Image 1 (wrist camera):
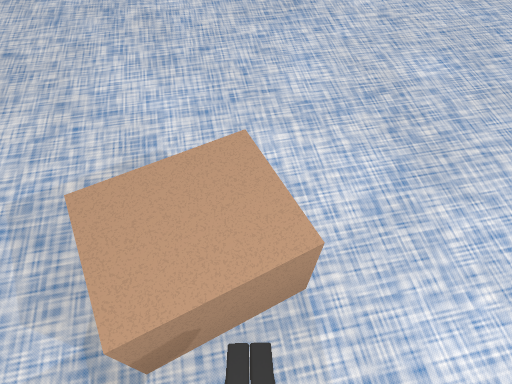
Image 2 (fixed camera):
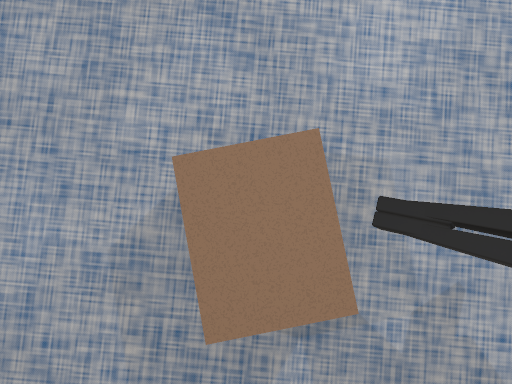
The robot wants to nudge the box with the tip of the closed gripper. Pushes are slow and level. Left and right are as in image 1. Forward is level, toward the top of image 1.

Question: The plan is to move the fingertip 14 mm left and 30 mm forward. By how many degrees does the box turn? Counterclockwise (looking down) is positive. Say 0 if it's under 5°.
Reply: 0
